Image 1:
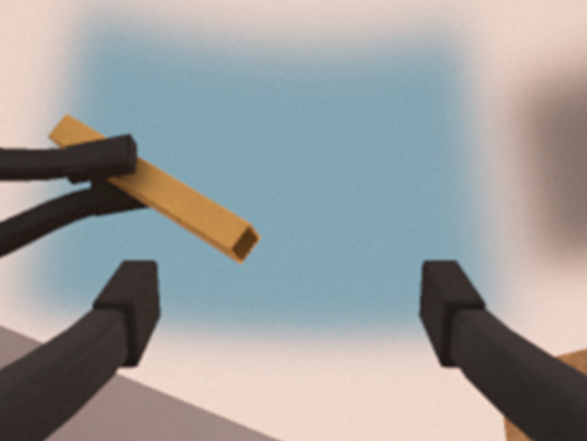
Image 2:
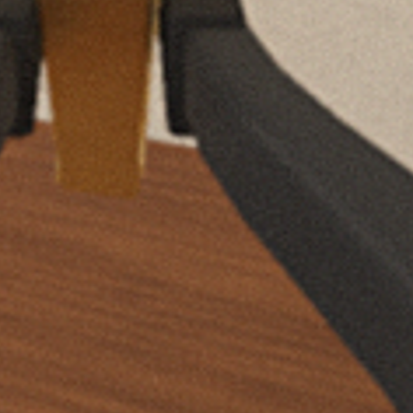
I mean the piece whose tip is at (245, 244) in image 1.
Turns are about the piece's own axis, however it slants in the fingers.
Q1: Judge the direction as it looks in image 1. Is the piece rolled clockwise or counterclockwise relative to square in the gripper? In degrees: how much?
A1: 8 degrees counterclockwise

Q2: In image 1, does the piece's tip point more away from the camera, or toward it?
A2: toward

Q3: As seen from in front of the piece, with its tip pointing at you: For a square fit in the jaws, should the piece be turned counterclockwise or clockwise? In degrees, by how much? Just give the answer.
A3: 8 degrees clockwise
